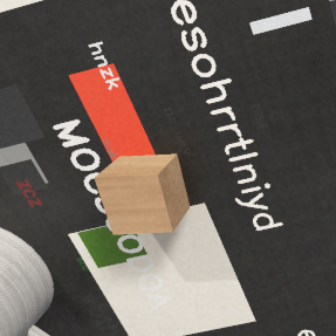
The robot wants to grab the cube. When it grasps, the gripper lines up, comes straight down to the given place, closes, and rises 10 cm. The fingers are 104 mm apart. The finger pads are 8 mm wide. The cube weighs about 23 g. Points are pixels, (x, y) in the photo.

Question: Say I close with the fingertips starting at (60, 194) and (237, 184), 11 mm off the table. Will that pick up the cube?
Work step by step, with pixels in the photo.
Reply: Way in: clear.
The fingers overlap it by 23 mm from their tips.
Width at the pads: 33 mm
Once gripped, the pads press on it head-on.
Weight: about 23 g
Center of mass: (145, 193), 1 mm horizontally from the middle of where it's gripped
The pads can hold that.
Answer: Yes.
